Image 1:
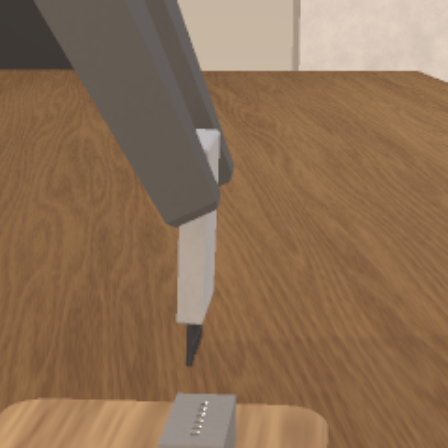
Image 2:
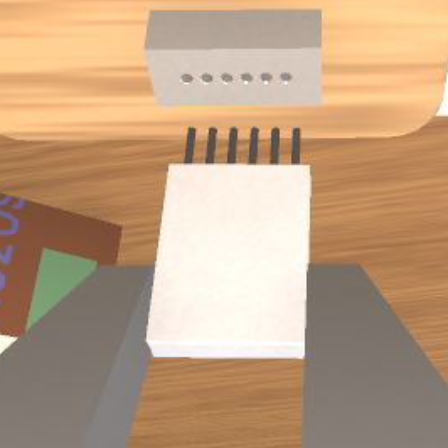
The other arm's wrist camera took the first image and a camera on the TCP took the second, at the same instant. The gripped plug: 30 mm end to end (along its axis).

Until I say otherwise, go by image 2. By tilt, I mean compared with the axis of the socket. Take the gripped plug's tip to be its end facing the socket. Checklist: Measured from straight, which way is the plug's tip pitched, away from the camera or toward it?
The tip is pitched 3.2° toward the camera.

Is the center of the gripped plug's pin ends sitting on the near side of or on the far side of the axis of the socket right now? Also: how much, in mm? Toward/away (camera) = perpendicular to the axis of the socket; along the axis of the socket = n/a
0.9 mm to the near side

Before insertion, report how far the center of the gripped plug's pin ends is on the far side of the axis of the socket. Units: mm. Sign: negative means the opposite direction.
-0.9

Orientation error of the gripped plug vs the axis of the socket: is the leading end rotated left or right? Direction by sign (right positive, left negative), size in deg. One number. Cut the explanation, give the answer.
0.7
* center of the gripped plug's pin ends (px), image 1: (194, 351)
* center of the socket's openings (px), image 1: (199, 418)
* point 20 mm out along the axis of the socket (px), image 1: (196, 285)
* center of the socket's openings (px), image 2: (236, 78)
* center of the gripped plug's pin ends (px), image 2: (244, 130)
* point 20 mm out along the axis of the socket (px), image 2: (227, 198)
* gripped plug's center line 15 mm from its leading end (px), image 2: (236, 232)
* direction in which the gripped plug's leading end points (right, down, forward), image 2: [0.01, -0.88, 0.48]
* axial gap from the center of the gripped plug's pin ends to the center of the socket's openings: 9.8 mm
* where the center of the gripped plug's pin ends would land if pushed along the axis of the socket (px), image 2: (247, 74)
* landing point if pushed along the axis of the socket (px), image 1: (195, 414)

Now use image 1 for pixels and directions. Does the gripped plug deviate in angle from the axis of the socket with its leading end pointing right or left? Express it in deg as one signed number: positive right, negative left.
-2.9

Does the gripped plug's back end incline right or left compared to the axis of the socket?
right
